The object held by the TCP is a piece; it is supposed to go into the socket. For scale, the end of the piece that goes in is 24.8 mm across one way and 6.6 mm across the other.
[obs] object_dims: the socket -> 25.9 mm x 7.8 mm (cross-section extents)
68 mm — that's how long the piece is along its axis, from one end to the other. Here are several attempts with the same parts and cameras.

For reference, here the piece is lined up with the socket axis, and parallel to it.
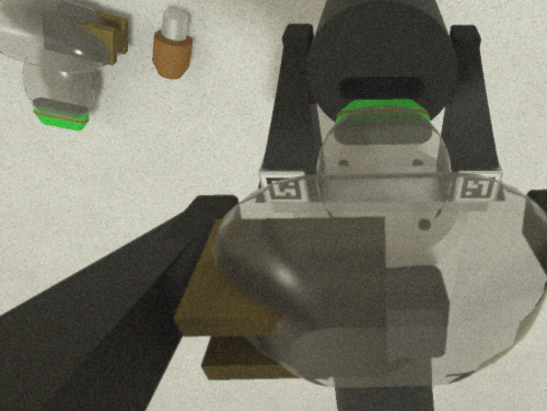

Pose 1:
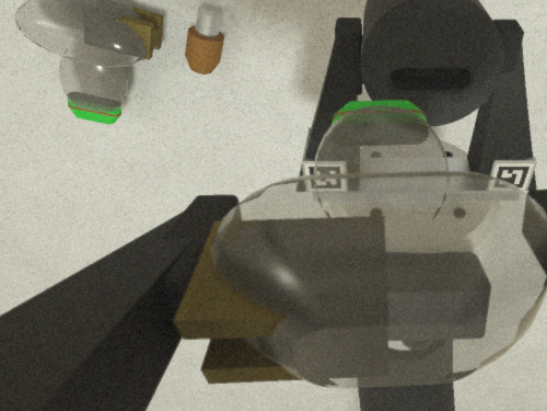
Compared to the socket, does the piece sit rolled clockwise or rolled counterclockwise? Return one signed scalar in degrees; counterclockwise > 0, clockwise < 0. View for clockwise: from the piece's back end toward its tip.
0
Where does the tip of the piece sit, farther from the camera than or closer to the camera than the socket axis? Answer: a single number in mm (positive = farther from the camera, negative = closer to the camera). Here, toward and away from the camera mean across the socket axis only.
-2.3

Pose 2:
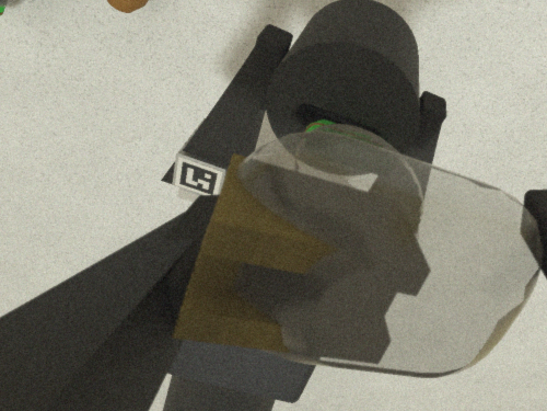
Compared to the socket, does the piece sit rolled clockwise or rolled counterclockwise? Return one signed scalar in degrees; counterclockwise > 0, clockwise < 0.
-3
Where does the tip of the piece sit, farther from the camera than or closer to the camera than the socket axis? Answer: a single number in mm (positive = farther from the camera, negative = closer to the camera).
0.2

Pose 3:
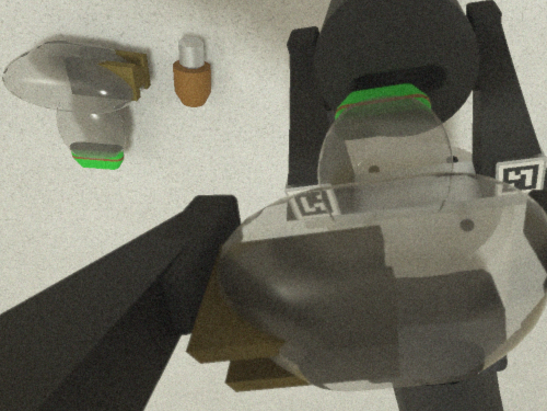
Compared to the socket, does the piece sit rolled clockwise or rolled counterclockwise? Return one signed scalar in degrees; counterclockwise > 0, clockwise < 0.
0
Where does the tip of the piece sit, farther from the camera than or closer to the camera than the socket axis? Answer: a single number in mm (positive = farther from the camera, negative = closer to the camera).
2.0

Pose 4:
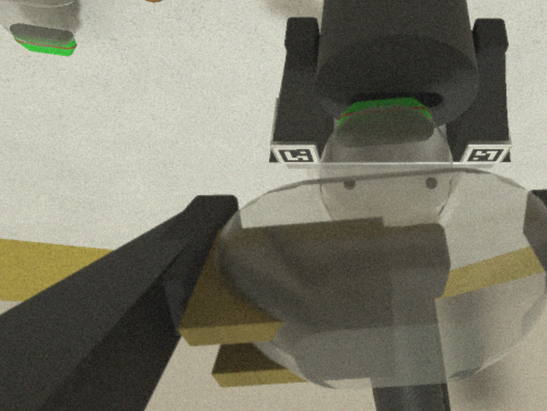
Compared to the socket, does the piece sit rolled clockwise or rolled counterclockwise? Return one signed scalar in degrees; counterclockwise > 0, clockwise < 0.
5
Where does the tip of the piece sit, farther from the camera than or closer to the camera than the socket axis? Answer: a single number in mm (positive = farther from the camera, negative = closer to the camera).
-0.3

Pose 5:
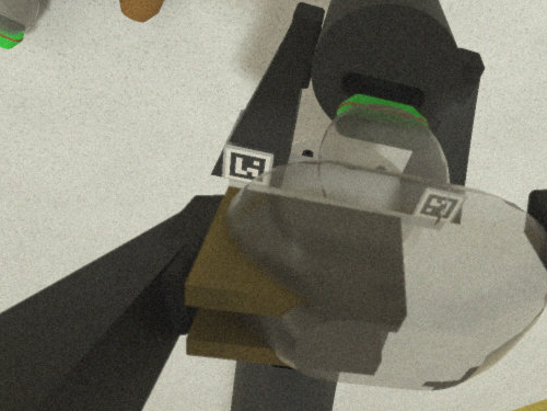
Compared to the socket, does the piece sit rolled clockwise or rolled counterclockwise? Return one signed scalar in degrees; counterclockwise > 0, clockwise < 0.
0
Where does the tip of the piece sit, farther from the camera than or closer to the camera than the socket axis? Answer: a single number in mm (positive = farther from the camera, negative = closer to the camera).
-0.2
